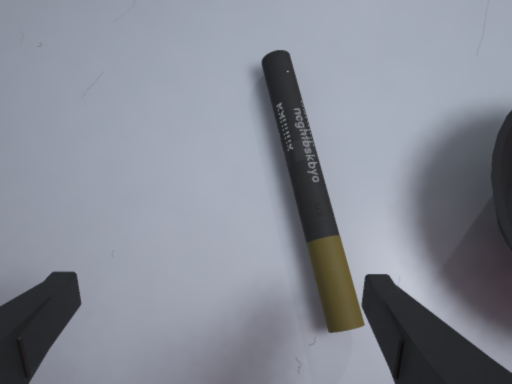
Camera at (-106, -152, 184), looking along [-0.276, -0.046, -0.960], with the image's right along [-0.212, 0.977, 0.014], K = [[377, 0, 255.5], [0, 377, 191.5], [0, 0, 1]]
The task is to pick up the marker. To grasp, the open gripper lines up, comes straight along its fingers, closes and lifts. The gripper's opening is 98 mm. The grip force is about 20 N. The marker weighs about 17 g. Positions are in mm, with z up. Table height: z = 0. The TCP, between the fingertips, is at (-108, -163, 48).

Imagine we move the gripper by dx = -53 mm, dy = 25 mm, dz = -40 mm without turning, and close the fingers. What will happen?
It's held firmly, and lifts cleanly.

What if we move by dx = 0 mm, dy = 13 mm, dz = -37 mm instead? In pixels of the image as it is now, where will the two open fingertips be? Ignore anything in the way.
(145, 298) and (369, 299)
